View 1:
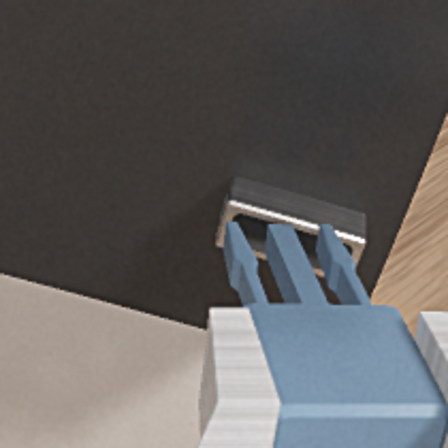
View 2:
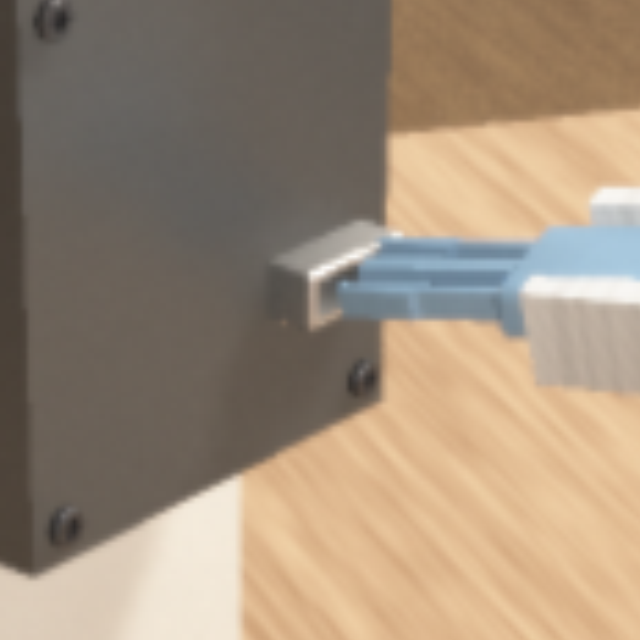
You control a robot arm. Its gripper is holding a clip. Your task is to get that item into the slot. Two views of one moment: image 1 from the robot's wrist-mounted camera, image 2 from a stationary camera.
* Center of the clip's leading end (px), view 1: (277, 237)
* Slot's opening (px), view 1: (289, 244)
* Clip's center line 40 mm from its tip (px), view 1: (349, 406)
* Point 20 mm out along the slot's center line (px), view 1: (281, 330)
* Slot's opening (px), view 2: (358, 281)
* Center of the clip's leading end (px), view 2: (361, 276)
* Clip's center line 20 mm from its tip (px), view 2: (499, 280)
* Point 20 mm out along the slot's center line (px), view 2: (477, 320)
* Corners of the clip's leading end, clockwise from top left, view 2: (380, 235), (386, 265), (342, 317), (336, 287)
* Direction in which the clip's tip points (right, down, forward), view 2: [-0.92, -0.08, 0.38]
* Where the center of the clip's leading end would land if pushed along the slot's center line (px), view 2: (347, 271)
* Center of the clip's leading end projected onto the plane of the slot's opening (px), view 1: (278, 227)

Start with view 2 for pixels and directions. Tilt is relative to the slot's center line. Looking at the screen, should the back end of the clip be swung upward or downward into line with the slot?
downward

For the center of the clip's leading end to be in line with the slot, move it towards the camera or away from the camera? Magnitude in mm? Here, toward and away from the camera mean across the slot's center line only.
Away, 3.1 mm

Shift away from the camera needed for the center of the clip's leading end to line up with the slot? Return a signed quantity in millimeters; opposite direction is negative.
3.1

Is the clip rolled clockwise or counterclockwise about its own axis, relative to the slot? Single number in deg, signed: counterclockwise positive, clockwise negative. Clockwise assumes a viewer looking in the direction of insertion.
9

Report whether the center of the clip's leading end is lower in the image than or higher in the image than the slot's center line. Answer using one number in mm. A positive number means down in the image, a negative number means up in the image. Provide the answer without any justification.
-0.8

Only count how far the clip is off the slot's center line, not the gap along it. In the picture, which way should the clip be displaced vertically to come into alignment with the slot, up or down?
Down

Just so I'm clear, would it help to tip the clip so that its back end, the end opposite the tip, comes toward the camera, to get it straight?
Yes

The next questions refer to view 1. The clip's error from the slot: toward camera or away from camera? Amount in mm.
Toward camera, 2.6 mm.

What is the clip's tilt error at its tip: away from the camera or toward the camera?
The tip is off by 7° away from the camera.

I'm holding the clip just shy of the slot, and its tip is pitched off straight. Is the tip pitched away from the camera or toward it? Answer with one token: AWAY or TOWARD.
AWAY
